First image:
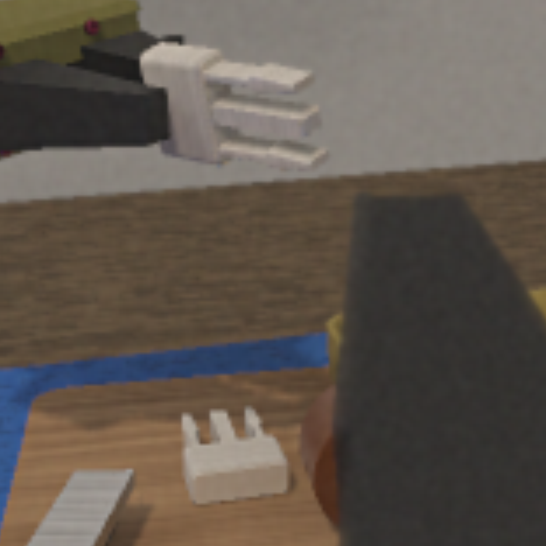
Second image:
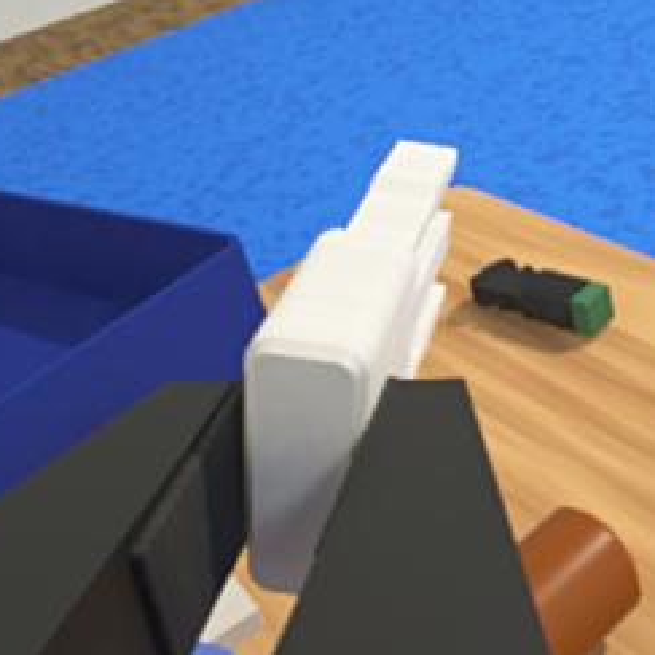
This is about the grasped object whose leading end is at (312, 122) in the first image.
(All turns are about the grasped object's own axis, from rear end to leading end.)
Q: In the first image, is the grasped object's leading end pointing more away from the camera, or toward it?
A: Toward

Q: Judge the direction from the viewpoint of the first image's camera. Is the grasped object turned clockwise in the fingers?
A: No

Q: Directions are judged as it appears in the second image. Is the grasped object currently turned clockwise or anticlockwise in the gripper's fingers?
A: Clockwise

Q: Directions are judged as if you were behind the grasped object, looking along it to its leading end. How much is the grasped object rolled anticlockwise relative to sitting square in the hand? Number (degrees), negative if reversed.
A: -11
